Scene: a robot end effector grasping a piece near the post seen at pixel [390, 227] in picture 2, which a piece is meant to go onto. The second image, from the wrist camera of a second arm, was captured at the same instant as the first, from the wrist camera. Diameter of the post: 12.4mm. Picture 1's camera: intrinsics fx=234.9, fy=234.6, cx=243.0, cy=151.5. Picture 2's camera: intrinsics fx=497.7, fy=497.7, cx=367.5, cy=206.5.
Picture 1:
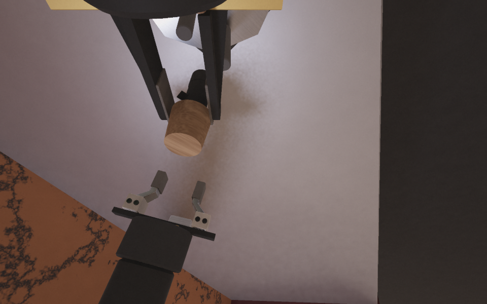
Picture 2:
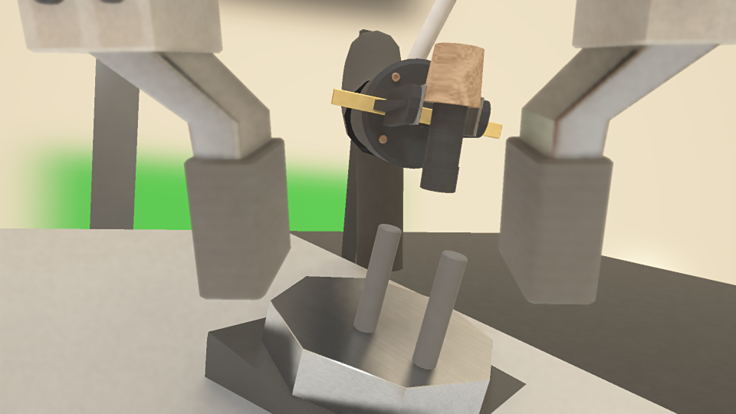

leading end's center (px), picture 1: (202, 78)
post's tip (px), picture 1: (184, 33)
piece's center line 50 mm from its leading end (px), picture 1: (188, 127)
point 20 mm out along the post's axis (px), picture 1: (180, 48)
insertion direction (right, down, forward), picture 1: [-0.03, -0.81, 0.58]
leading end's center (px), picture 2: (437, 189)
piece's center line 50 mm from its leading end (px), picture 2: (454, 81)
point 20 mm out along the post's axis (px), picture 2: (400, 190)
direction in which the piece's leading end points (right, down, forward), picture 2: [-0.13, 0.98, 0.18]
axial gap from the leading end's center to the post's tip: 27 mm
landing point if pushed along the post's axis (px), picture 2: (422, 244)
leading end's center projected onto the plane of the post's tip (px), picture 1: (205, 57)
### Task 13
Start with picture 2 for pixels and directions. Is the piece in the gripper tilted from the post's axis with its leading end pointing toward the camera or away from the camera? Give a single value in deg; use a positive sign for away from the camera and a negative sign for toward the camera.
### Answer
0
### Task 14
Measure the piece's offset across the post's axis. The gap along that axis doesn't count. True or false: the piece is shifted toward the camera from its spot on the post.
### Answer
True
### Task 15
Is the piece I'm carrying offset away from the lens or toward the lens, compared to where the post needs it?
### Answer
It's offset toward the lens.
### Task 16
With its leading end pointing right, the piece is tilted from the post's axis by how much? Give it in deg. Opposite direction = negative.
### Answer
+6
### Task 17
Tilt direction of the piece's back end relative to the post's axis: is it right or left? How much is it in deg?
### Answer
left, 6°
